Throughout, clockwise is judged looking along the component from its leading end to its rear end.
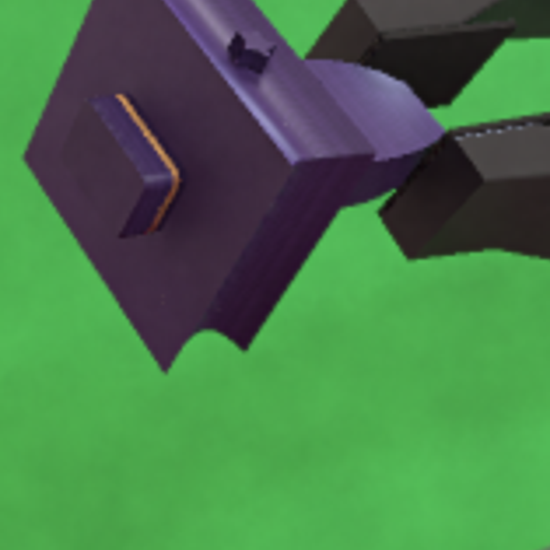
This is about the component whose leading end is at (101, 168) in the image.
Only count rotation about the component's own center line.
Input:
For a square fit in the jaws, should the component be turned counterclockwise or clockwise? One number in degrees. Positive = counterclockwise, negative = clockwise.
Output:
-6.0
